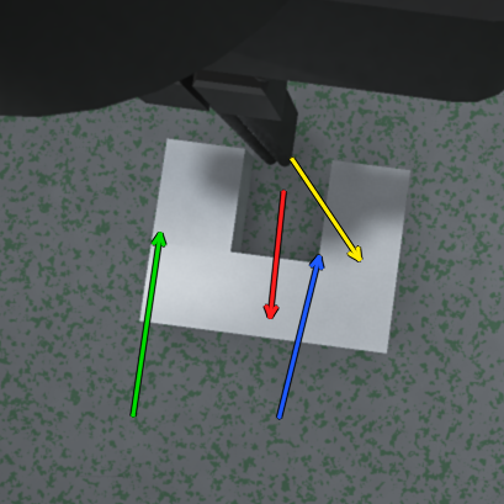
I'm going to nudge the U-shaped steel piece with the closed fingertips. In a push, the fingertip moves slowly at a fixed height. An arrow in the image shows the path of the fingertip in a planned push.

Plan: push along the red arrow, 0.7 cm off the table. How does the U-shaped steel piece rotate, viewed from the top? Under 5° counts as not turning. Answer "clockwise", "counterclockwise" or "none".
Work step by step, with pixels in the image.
The push goes from [283, 191] to [270, 316].
In the image, it goes mostly down.
The center of mass is at [278, 255].
The push's line passes through the center of mass.
Pushing down, through the center of mass, slides it with almost no turn.
Answer: none
